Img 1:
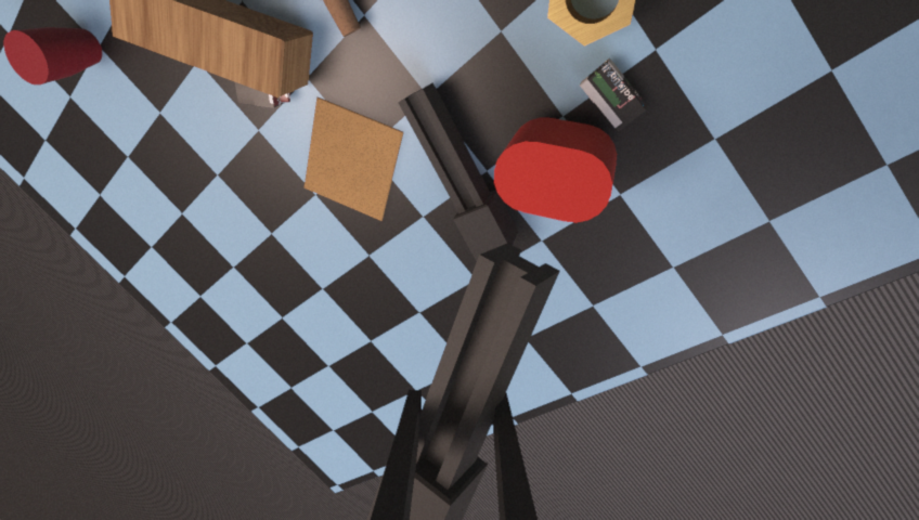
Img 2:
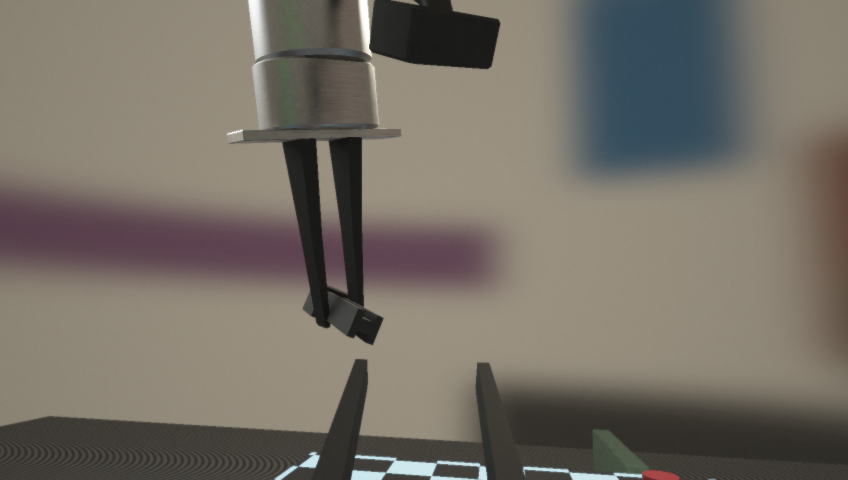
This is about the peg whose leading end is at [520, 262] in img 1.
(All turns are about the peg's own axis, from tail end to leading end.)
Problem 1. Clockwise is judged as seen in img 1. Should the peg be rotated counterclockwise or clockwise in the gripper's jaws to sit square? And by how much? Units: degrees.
Counterclockwise, 32°
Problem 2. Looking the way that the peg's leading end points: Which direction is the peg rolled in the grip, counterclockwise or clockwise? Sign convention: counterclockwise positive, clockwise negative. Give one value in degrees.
32
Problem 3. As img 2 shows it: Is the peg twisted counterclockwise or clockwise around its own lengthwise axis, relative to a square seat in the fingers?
Clockwise
